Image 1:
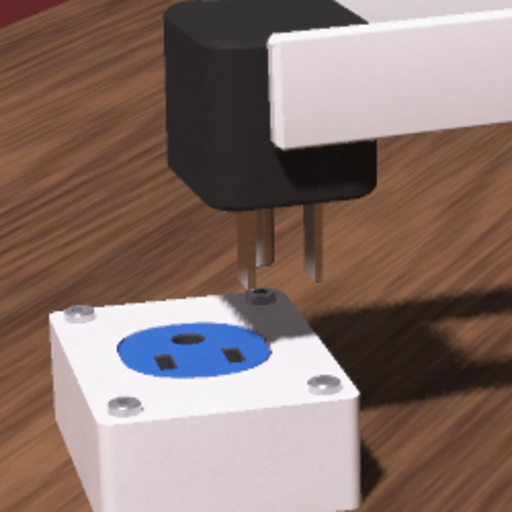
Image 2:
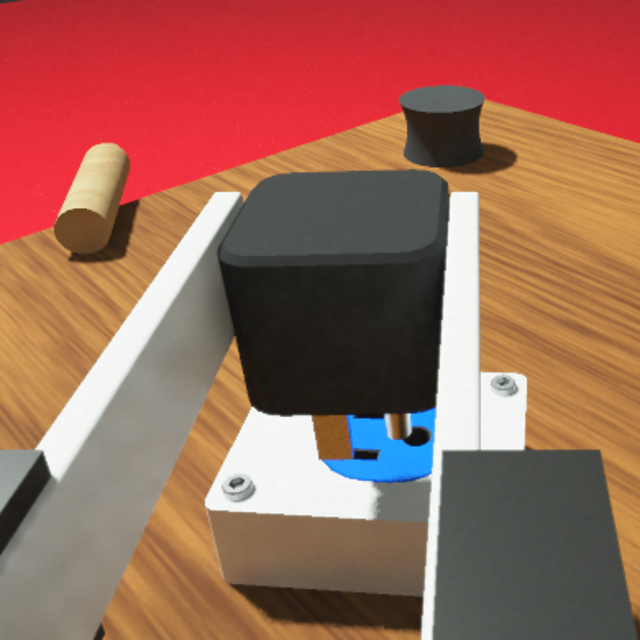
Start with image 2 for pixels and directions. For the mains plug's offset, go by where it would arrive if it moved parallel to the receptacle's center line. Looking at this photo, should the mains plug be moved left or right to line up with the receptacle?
It should be moved right.
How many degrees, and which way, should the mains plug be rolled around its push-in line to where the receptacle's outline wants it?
5° clockwise.
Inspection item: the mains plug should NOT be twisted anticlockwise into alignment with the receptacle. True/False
True
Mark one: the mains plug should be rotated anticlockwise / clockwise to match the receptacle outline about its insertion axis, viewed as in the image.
clockwise
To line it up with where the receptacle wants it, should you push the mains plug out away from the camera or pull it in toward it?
Push out
